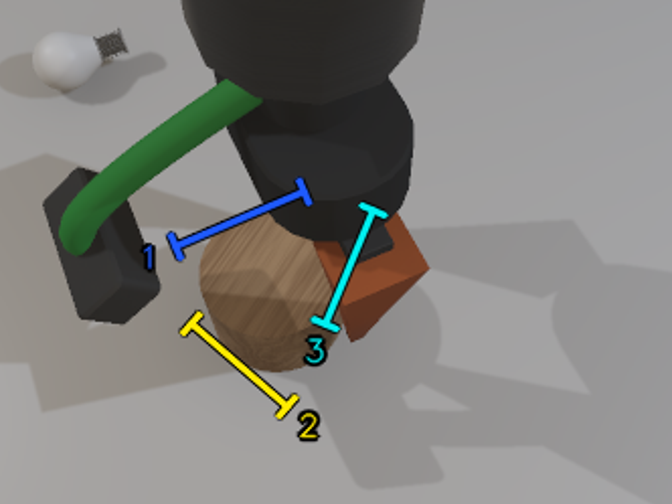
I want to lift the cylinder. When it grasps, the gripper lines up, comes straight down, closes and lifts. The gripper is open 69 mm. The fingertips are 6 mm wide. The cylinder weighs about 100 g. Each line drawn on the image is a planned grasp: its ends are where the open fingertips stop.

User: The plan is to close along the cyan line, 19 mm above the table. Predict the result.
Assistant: A finger hits the cylinder on the way in.
